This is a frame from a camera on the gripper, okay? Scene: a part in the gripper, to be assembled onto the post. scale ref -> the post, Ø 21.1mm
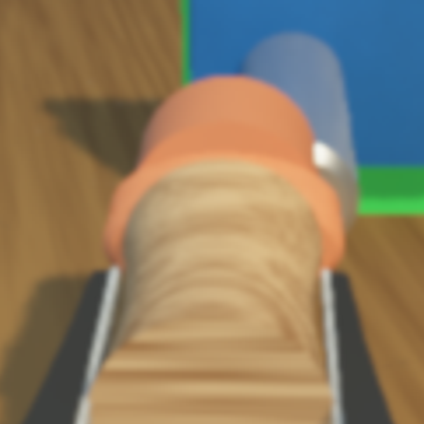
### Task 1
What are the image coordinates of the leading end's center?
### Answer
(229, 157)

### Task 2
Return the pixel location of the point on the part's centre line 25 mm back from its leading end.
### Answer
(224, 231)

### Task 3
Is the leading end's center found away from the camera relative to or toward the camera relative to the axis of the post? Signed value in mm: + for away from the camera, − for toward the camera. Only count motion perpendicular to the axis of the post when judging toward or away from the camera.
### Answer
-8.9

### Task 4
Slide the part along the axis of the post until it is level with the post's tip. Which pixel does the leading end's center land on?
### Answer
(229, 155)

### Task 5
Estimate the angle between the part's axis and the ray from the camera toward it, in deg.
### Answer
25

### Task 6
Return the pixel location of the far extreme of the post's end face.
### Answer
(295, 251)

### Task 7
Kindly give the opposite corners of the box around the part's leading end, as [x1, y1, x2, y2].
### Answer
[142, 76, 316, 235]

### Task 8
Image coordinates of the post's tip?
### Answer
(296, 205)

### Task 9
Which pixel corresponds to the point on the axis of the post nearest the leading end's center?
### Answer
(296, 207)
